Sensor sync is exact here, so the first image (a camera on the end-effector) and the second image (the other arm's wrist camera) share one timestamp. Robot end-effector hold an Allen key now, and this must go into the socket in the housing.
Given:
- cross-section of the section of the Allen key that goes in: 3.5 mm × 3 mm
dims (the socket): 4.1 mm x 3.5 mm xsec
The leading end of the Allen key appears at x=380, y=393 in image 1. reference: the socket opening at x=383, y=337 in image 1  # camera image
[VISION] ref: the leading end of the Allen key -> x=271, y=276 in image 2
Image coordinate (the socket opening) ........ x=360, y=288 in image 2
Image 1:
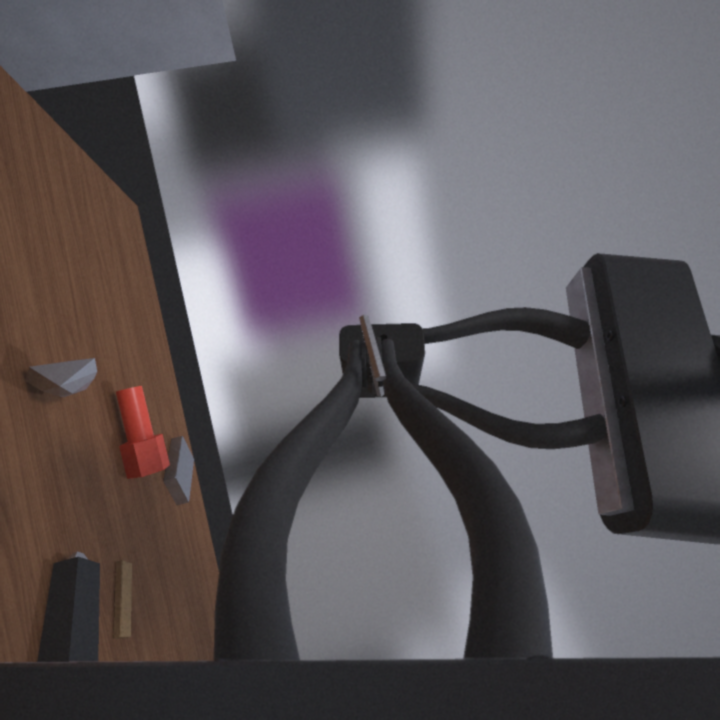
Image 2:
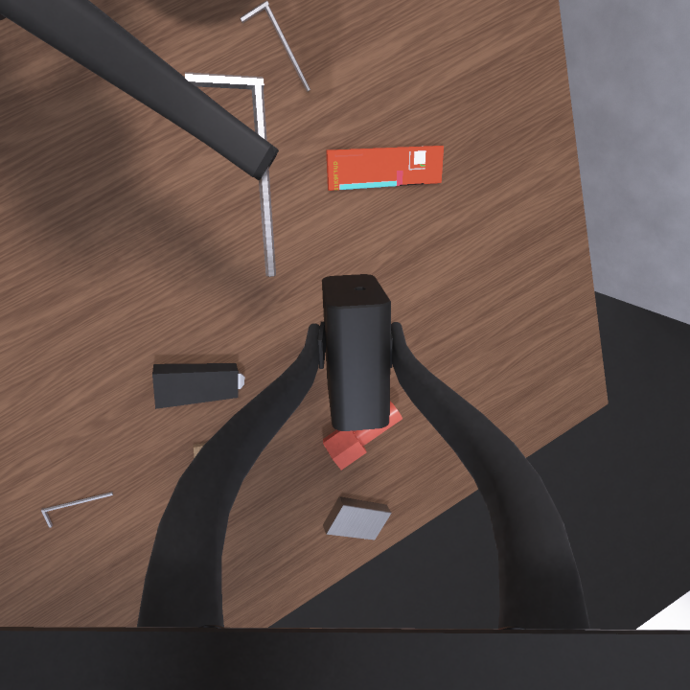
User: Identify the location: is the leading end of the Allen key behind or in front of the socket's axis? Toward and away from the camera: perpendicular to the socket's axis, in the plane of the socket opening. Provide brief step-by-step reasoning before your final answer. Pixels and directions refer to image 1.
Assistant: Image 1: leading end at x=380, y=393, socket at x=383, y=337
Image 2: leading end at x=271, y=276, socket at x=360, y=288
Let g be the gap along the axis, d the offset away from image 1's camera, and s the offset to the right in image 1
s ≈ -1.0 mm
In image 1 it looks -23.6 mm out along the axis: 0.48 g + 0.87 d = -23.6
In image 2 it looks 4.9 mm out along the axis: 0.96 g + 0.02 d - 0.27 s = 4.9
Solving: g = 5.5 mm, d = -30.1 mm
Answer: in front
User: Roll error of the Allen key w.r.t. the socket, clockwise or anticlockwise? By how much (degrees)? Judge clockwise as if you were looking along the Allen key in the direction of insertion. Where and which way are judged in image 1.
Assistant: Hard to tell from this view: somewhere between 1° anticlockwise and 33° anticlockwise. A closer look or another angle would help.
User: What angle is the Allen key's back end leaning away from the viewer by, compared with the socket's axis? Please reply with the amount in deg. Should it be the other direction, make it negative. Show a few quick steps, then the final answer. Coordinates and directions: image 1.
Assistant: If it were straight, the Allen key would be seen about 22° from end-on
It's seen about 23° from end-on
Its back end leans 23 - 22 = 1° away from the viewer, so its leading end points toward the viewer
Answer: 1
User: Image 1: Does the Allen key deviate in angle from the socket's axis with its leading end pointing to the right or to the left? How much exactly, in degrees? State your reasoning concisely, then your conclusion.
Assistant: Leading end at x=380, y=393
50 mm back along its center line: x=367, y=333
If it were straight, that would be at x=380, y=335
The difference has a component of 13.4 px to the left
At about 3.09 px/mm, that's 13.4 / 3.09 = 4.3 mm
Its back end leans asin(4.3 / 50) = 5° that way, so its leading end points to the right
Answer: 5° right
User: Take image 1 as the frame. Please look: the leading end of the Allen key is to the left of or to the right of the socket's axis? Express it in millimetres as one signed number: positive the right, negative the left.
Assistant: -1.0
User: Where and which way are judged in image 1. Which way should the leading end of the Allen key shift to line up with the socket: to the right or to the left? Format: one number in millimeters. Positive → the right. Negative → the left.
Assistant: 1.0
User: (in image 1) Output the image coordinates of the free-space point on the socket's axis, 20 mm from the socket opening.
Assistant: x=383, y=314
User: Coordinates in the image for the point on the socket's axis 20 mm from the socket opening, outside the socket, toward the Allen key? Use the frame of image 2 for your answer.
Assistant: x=359, y=228
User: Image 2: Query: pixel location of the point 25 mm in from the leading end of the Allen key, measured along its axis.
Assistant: x=265, y=197
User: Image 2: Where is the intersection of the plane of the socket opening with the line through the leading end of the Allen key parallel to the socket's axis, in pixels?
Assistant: x=272, y=291
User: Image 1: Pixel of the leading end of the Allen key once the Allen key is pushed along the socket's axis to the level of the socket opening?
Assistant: x=380, y=397
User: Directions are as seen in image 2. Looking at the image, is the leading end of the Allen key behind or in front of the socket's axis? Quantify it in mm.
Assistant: 2.2 mm behind
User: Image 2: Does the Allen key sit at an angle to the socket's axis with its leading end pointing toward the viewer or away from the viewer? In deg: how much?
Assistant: 5° toward
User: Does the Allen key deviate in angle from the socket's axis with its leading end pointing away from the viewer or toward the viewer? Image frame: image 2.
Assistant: toward
